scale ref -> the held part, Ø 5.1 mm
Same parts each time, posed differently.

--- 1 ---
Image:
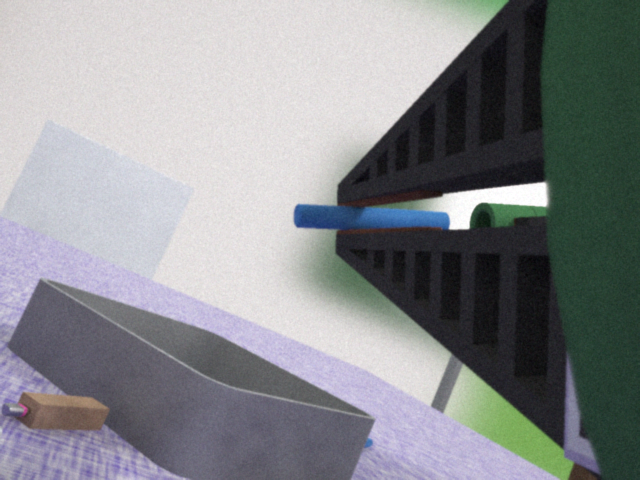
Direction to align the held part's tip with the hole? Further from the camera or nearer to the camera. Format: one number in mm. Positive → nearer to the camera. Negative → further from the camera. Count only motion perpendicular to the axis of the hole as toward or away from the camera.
0.0
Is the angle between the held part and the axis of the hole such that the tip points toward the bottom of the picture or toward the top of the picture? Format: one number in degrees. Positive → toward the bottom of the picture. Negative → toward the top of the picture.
0.0
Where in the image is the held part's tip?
[445, 223]

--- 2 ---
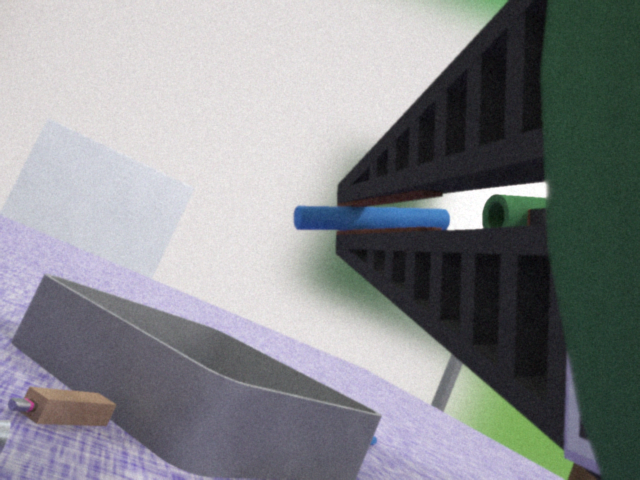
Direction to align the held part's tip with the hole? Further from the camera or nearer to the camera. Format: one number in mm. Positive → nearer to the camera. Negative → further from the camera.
2.2
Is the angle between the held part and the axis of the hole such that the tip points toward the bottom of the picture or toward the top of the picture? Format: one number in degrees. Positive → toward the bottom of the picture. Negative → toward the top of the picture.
-1.8
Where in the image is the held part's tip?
[445, 219]

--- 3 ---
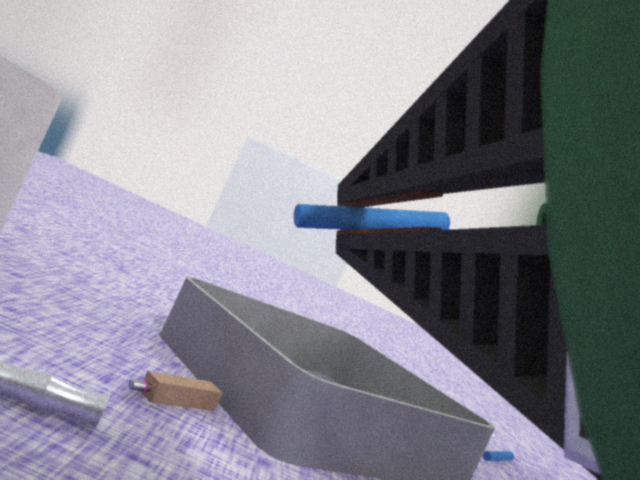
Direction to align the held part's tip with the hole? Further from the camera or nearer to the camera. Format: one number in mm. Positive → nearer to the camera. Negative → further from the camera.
2.6
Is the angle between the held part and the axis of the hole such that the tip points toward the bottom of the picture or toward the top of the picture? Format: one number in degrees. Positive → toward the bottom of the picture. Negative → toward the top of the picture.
0.5
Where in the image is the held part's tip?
[445, 223]

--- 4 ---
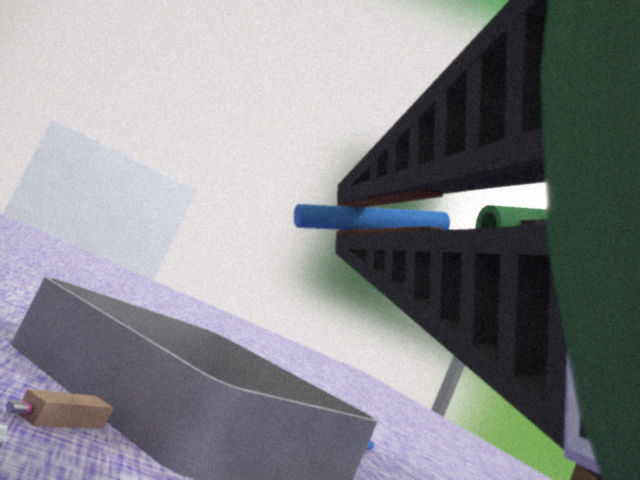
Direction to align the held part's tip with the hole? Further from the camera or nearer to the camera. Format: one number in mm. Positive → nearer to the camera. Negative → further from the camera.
0.3
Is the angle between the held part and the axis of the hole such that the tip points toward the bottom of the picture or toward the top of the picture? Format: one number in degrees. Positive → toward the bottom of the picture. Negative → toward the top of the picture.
-0.6
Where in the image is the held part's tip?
[445, 223]

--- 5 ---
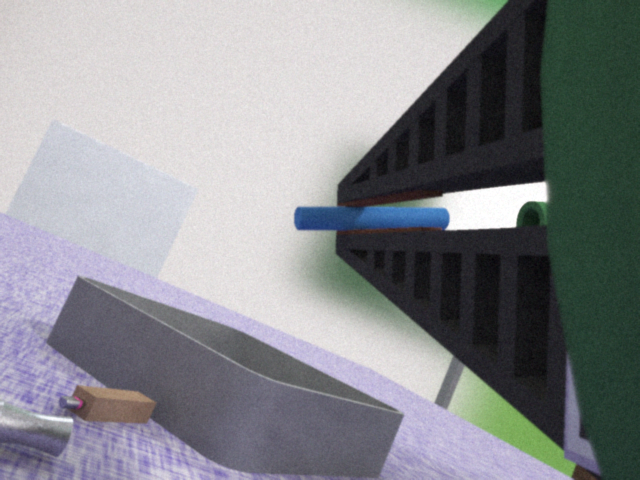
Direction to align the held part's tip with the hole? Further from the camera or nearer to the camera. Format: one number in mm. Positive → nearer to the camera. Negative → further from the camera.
0.1
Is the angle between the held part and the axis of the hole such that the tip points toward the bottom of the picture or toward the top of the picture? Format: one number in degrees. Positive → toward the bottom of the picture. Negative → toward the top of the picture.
-2.4
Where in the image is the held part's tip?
[445, 218]
